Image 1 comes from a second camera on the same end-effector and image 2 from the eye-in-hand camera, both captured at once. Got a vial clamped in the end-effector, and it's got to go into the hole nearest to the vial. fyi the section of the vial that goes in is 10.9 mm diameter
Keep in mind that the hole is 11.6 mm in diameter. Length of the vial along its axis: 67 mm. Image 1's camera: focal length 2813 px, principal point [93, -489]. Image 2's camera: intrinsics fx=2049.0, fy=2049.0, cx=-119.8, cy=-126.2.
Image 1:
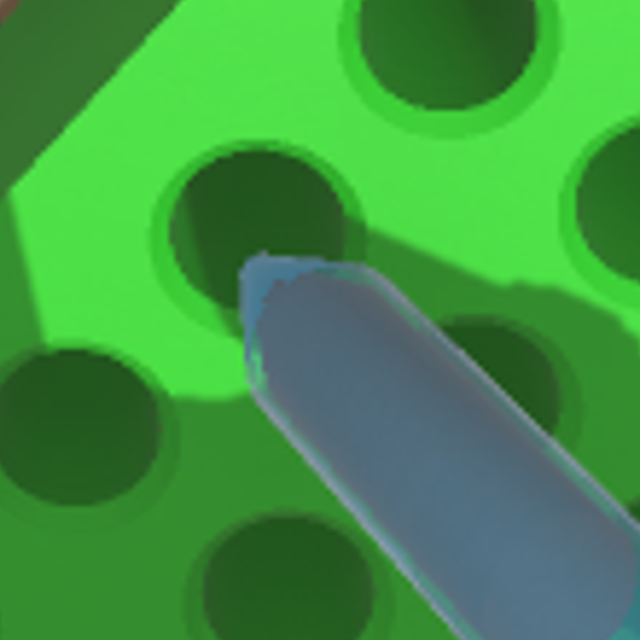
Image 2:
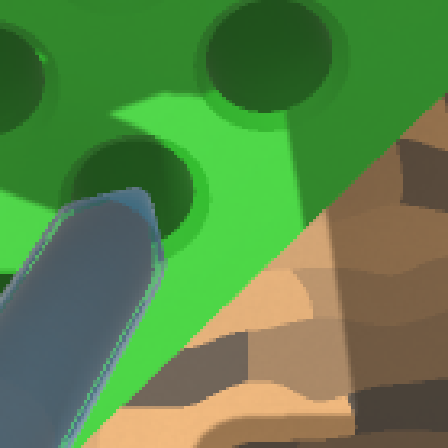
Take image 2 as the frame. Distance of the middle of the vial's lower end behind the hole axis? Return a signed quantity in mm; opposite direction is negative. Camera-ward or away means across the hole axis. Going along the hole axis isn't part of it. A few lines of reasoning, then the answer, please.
Image 2: tip at [137, 200], hole at [134, 201]
Image 1: tip at [259, 274], hole at [258, 240]
Let g be the gap along the axis, d the offset away from image 2's camera, and s the offset to the right in image 2
s ≈ 0.3 mm
In image 2 it looks 0.0 mm out along the axis: 0.52 g + 0.85 d = 0.0
In image 1 it looks 2.1 mm out along the axis: 0.45 g - 0.88 d + 0.15 s = 2.1
Solving: g = 2.1 mm, d = -1.3 mm
Final answer: -1.3

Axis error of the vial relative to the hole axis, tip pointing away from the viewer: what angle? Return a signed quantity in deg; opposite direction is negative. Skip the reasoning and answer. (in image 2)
6

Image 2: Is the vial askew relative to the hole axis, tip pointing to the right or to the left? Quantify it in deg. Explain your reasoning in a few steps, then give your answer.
Tip at [137, 200]
30 mm back along its center line: [29, 377]
If it were straight, that would be at [183, 397]
The difference has a component of 146.0 px to the left
At about 12.61 px/mm, that's 146.0 / 12.61 = 11.6 mm
Its back end leans asin(11.6 / 30) = 23° that way, so its tip points to the right
Final answer: right, 23 degrees
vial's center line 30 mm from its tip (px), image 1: [491, 520]
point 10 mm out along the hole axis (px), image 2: [148, 259]
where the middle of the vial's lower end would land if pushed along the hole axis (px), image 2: [134, 189]
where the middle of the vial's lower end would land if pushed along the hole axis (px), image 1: [258, 259]
